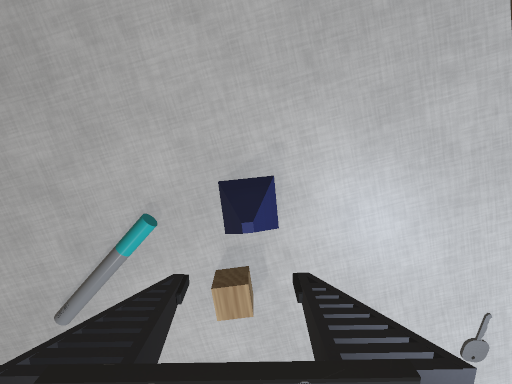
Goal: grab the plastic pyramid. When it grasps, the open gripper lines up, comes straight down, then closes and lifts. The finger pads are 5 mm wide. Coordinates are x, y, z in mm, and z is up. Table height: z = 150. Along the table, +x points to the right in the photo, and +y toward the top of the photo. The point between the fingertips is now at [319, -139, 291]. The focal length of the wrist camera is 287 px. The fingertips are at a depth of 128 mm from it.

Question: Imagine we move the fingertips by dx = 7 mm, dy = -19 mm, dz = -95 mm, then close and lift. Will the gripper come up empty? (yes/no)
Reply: yes
